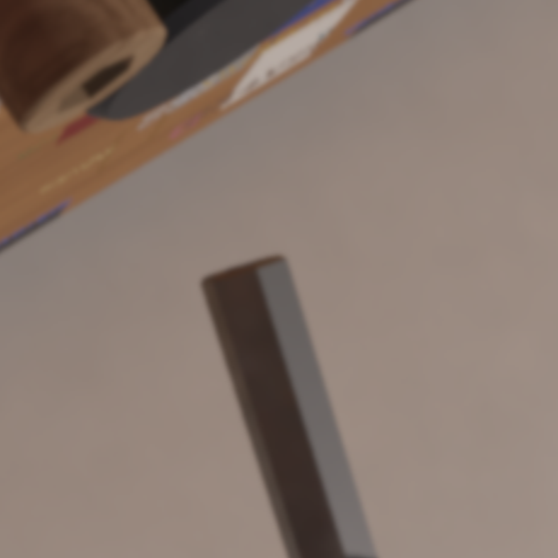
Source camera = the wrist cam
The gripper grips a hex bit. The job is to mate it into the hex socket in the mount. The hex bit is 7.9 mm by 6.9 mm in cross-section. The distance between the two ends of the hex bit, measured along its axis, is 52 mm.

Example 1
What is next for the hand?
Swing the hex bit's tail end 17° right and 6° towards the camera, pivoting on its tip. Shift the hex bit 1.5 mm left and 0.7 mm towards the camera. Then guide it straight in.
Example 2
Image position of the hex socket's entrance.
[95, 84]
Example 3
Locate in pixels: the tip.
[241, 265]
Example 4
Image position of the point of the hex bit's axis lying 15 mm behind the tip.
[293, 433]
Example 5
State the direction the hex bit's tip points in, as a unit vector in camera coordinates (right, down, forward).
[-0.28, -0.92, -0.27]
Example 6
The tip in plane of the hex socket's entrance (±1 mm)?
No
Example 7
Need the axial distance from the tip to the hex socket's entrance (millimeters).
18.7
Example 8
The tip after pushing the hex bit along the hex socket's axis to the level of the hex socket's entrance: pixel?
[112, 75]
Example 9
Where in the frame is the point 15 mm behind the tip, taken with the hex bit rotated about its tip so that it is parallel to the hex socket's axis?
[341, 412]
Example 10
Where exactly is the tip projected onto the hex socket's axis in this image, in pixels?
[226, 275]
